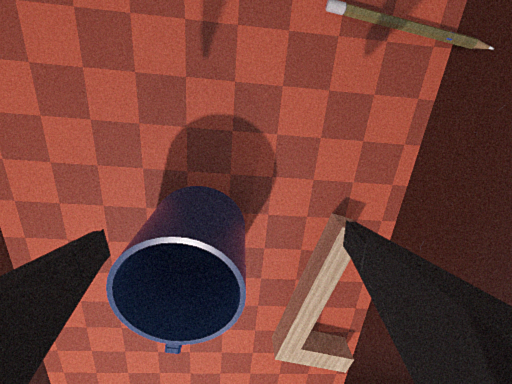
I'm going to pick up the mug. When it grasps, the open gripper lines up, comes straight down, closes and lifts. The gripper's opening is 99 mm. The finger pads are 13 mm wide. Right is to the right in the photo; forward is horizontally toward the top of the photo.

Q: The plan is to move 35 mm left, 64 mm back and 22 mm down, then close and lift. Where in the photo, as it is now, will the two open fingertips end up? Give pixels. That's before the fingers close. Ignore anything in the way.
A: (90, 316) and (259, 308)

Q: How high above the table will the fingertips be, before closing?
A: 93 mm

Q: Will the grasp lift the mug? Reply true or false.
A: false
